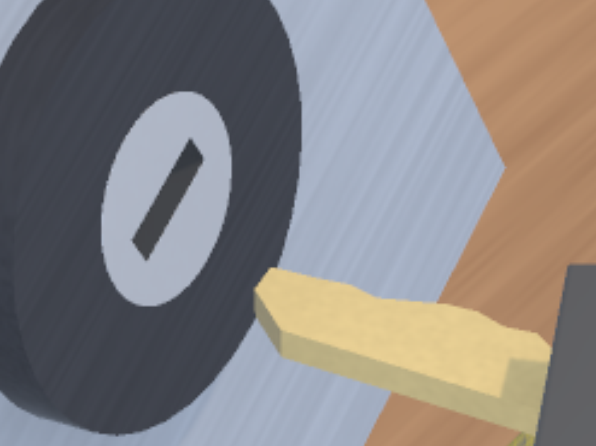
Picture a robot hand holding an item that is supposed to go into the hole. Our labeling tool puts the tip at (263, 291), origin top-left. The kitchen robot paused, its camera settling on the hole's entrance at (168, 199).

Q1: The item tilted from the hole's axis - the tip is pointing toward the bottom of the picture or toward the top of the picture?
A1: Up

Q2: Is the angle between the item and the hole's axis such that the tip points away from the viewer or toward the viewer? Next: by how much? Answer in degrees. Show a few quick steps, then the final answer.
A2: If it were straight, the item would be seen about 60° from end-on
It's seen about 71° from end-on
Its back end leans 71 - 60 = 11° away from the viewer, so its tip points toward the viewer
Answer: 11° toward

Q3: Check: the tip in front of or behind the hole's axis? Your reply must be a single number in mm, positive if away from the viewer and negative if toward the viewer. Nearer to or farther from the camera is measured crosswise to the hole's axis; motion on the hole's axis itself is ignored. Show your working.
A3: Tip at (263, 291), hole at (168, 199)
Gap along the axis ≈ 7.2 mm
Pushed straight in, it lands at (163, 265)
Its miss has a component of 12.7 px away from the viewer
Scale that way ≈ 8.85 px/mm
Offset = 12.7 / 8.85 = 1.4 mm
Answer: 1.4

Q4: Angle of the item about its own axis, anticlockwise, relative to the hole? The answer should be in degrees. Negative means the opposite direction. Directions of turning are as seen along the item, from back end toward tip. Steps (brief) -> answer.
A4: Across its tip, its midline runs from (262, 277) to (263, 305)
Matched to the hole, that would run from (260, 282) to (266, 300)
So it's rolled about 21° clockwise
Answer: -21
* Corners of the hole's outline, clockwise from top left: (189, 136), (204, 159), (146, 262), (130, 240)
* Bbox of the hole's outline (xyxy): [130, 136, 204, 262]
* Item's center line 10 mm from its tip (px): (414, 338)
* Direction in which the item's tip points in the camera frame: [-0.95, -0.29, 0.10]
